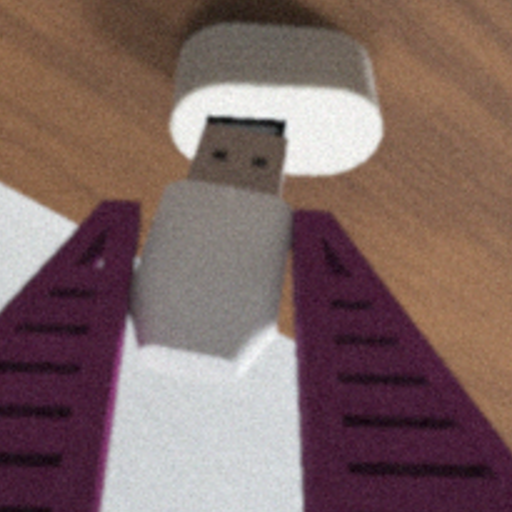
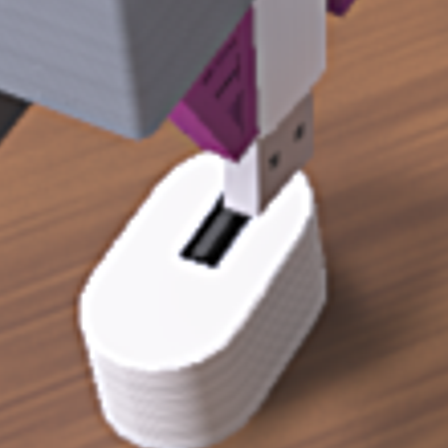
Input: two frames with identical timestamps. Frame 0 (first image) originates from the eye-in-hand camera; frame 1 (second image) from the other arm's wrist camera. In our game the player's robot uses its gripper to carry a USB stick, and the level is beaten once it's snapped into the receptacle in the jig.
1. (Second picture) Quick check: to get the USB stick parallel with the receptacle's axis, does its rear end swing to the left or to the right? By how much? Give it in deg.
Left, 6.4 degrees
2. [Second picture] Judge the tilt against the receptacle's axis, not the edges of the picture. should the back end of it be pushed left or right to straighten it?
left
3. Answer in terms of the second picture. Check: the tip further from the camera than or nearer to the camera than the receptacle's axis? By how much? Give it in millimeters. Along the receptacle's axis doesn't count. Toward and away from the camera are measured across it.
Nearer, 4 mm
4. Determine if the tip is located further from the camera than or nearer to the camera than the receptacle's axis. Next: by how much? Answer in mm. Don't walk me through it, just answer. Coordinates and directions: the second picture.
Nearer, 4 mm
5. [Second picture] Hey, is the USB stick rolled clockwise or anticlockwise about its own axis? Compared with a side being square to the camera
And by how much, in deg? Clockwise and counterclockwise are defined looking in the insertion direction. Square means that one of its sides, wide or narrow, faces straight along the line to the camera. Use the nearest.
Clockwise, 30.8 degrees
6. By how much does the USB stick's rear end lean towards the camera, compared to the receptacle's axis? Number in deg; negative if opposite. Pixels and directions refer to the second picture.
-7.4
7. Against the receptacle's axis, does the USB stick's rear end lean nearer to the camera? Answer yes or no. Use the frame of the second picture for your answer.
No
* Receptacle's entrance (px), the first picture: x=245, y=128
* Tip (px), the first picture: x=245, y=141
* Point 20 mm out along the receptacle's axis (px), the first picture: x=244, y=232
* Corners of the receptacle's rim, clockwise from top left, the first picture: x=205, y=113, x=288, y=118, x=284, y=142, x=204, y=137
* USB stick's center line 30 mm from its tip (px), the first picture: x=197, y=330
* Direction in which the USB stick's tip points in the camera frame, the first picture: [0.15, -0.63, 0.76]
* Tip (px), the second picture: x=269, y=181
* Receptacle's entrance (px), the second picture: x=224, y=223
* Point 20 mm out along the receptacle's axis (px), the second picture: x=201, y=101
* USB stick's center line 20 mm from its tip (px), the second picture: x=266, y=35
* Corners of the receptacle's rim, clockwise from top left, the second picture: x=232, y=177, x=271, y=190, x=215, y=271, x=176, y=257
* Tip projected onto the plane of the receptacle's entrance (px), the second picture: x=279, y=239
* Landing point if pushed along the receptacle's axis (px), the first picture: x=246, y=94
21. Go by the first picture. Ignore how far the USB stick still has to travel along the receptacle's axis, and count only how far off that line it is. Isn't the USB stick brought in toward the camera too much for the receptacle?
Yes
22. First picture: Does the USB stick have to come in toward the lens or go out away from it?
out
